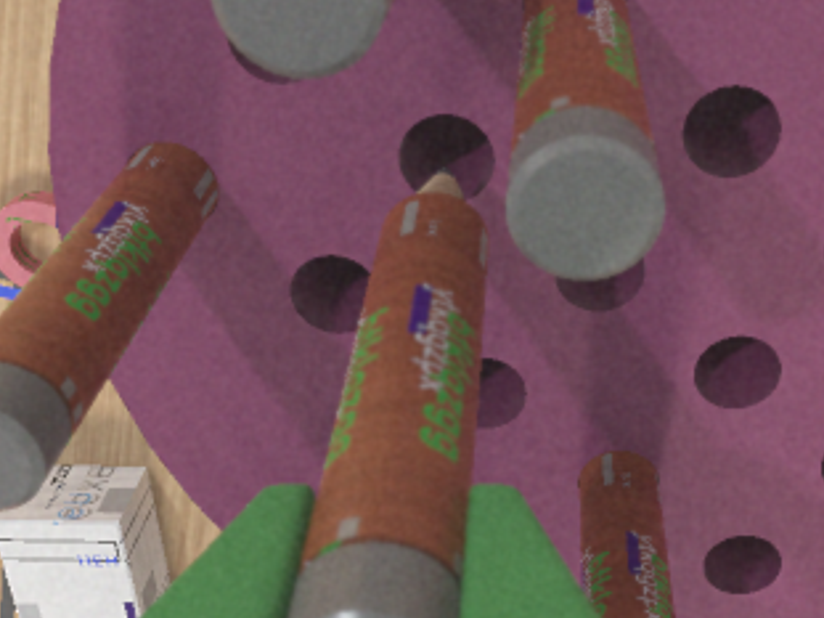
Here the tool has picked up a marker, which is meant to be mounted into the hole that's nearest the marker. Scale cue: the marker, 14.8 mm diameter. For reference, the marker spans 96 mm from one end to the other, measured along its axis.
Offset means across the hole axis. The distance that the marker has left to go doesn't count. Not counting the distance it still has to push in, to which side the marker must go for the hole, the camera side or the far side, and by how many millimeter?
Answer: To the far side, 1.3 mm.

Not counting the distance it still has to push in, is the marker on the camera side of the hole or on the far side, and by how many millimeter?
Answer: On the camera side, 1.3 mm.

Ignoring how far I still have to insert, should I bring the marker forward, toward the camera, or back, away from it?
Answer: I should bring it back.

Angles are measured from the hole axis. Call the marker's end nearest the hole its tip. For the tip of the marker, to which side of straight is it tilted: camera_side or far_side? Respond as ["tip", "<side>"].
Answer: ["tip", "camera_side"]

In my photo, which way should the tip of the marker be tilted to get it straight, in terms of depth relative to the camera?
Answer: Away from the camera

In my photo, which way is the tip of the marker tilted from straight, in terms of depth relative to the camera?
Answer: Toward the camera

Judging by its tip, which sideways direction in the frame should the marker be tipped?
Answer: Right

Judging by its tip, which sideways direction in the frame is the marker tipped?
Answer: Left
